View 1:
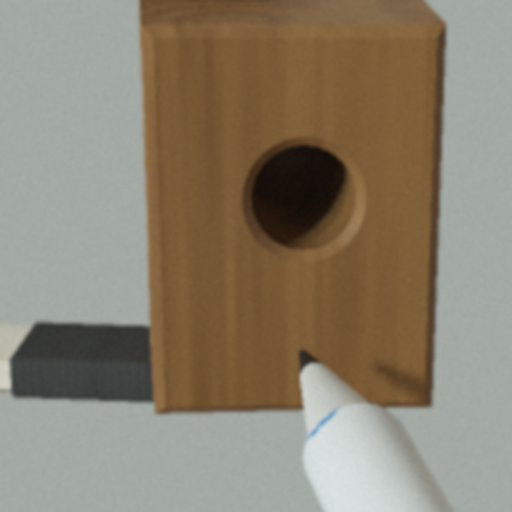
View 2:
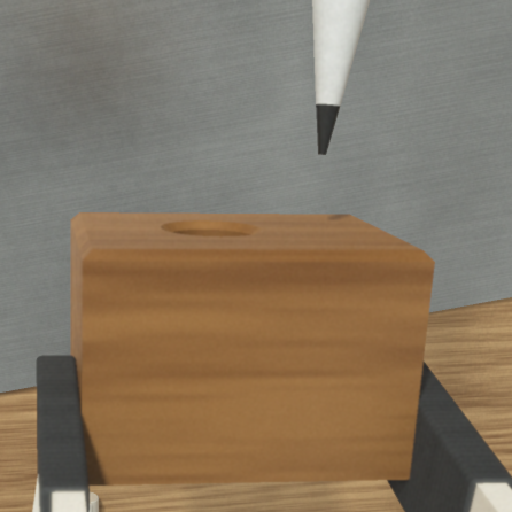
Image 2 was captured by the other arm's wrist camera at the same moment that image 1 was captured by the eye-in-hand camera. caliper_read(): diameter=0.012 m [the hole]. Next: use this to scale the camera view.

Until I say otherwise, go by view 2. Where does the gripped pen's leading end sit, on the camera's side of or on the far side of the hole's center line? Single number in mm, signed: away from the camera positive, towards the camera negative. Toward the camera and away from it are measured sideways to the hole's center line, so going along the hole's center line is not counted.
2
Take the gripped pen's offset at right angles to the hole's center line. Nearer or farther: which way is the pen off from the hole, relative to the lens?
Farther
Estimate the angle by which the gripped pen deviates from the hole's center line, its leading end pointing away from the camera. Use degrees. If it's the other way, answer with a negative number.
-8
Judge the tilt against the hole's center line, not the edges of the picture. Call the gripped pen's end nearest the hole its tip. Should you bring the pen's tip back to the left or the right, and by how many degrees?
The right, 3°
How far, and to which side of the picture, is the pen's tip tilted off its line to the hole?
3° to the left
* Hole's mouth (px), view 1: (304, 200)
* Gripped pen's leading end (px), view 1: (302, 353)
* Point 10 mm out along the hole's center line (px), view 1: (312, 223)
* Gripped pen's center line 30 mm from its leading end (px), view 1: (366, 471)
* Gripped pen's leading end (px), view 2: (322, 154)
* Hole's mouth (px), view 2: (211, 228)
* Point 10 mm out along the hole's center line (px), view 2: (214, 154)
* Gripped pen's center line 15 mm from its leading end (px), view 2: (335, 39)
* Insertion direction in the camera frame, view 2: [-0.02, 0.94, 0.33]
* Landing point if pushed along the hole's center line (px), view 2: (316, 230)
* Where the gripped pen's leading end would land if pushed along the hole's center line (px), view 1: (295, 325)
